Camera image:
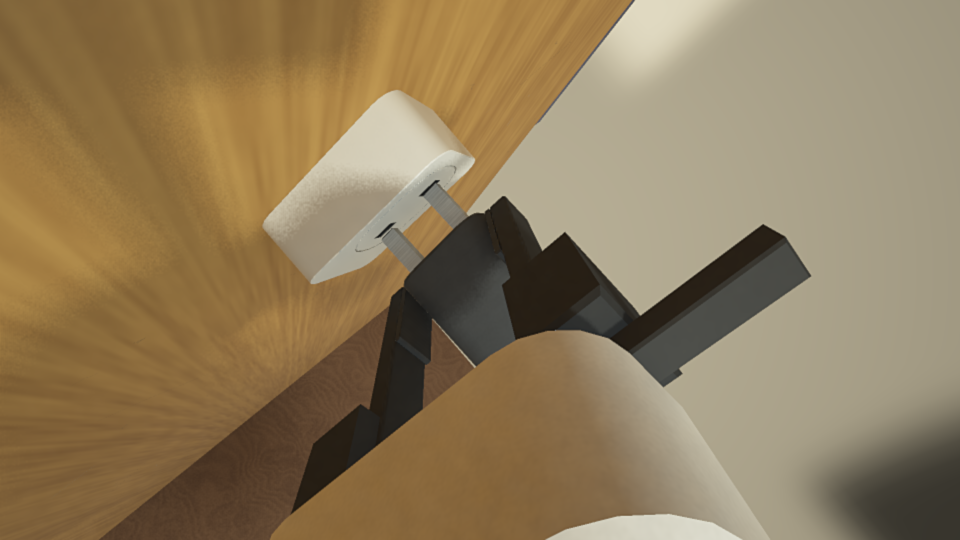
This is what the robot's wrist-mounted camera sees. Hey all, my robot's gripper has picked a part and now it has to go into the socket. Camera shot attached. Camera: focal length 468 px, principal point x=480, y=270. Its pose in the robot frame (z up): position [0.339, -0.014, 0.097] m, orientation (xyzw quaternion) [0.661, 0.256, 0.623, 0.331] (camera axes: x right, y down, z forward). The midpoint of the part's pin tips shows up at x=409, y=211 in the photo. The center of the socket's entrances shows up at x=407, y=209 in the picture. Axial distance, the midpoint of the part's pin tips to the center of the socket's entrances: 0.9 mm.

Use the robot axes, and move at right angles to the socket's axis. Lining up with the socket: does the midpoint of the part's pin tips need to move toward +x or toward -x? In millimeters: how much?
-x, 0.4 mm
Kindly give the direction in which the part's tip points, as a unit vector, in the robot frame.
[0.07, -0.04, -1.00]
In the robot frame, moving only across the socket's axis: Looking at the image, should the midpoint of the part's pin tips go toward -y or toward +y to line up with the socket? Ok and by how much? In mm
0.0 mm
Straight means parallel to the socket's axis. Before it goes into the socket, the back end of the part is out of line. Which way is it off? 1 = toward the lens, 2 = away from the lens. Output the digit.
1
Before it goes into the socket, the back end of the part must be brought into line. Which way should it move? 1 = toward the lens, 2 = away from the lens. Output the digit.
2
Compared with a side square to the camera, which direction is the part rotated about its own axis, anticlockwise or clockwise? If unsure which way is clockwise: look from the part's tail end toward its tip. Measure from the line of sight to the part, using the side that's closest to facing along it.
anticlockwise
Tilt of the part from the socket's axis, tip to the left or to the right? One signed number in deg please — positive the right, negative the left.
-2
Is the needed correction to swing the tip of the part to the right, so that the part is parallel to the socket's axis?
yes
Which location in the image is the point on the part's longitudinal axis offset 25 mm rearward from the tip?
x=457, y=263
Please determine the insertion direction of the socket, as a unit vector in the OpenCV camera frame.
[-0.65, -0.76, 0.00]
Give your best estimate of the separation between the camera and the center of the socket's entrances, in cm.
16.7 cm
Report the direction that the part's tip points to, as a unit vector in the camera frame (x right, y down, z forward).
[-0.68, -0.73, 0.08]
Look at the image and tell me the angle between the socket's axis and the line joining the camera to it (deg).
79°
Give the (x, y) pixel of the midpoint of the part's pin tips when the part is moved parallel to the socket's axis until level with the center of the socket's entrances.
x=407, y=209
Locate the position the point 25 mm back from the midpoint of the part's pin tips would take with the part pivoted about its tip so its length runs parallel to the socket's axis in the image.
x=455, y=265
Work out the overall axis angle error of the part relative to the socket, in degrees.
5°
